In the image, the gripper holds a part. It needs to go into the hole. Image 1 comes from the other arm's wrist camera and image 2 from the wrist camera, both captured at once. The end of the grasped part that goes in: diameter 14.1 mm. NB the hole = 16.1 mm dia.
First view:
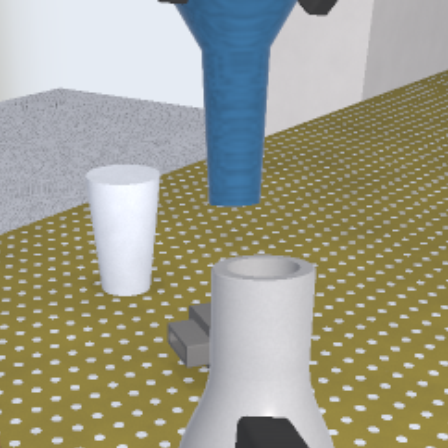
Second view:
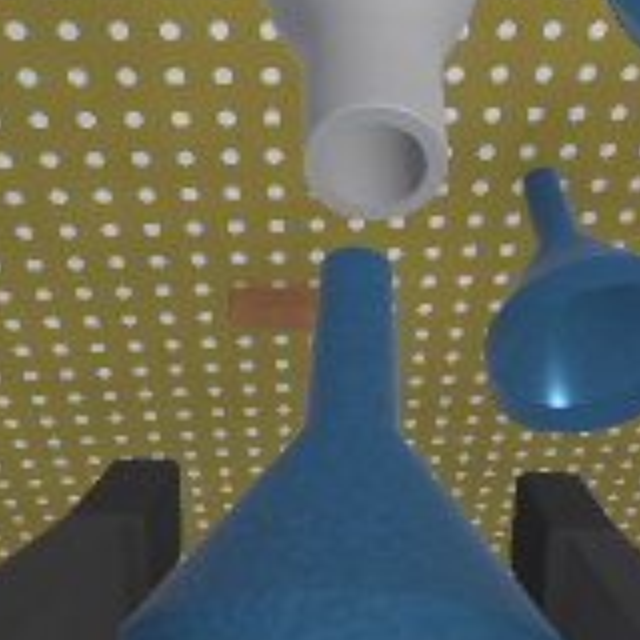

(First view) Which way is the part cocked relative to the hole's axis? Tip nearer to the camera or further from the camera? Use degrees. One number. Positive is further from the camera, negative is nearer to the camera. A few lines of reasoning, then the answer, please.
If it were straight, the part would be seen about 80° from end-on
It's seen about 83° from end-on
Its tail end leans 83 - 80 = 3° further from the camera, so its tip points nearer to the camera
Answer: -3

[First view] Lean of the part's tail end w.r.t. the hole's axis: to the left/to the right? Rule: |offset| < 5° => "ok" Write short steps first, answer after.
Tip at (234, 202)
30 mm back along its center line: (235, 51)
If it were straight, that would be at (237, 51)
The difference has a component of 2.1 px to the left
At about 4.92 px/mm, that's 2.1 / 4.92 = 0.4 mm
Its tail end leans asin(0.4 / 30) = 1° that way, so its tip points to the right
Answer: ok

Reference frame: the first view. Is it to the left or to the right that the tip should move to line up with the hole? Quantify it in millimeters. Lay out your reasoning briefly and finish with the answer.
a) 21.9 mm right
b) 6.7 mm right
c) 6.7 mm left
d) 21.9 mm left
Tip at (234, 202), hole at (263, 266)
Gap along the axis ≈ 12.3 mm
Pushed straight in, it lands at (233, 258)
Its miss has a component of 30.3 px to the left
Scale that way ≈ 4.52 px/mm
Offset = 30.3 / 4.52 = 6.7 mm
Answer: b

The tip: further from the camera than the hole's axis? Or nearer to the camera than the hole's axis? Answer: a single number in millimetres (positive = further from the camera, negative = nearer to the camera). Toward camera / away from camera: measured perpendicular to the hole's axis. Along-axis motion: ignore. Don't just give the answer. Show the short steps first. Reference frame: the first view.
The first view: tip at (234, 202), hole at (263, 266)
The second view: tip at (356, 271), hole at (375, 167)
Let g be the gap along the axis, d the offset away from the first view's camera, and s the offset to the right in the first view
s ≈ -6.7 mm
In the first view it looks 13.7 mm out along the axis: 0.97 g + 0.25 d = 13.7
In the second view it looks -3.4 mm across the axis (right is positive): -0.89 d - 0.46 s = -3.4
Solving: g = 12.2 mm, d = 7.3 mm
Answer: 7.3

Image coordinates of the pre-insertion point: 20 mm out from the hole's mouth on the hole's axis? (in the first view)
(266, 170)

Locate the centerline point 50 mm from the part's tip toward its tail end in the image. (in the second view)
(346, 566)

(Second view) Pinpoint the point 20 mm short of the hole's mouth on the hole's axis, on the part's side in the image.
(378, 265)

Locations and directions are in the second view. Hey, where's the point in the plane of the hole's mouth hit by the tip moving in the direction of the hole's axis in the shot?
(355, 214)

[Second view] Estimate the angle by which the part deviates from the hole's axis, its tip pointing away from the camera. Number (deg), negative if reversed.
-2

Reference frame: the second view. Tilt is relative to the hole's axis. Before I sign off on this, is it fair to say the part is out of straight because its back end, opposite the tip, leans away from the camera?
Yes

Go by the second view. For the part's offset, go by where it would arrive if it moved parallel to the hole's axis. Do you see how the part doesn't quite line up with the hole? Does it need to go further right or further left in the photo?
It needs to go further right.

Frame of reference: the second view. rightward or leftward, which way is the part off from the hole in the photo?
leftward
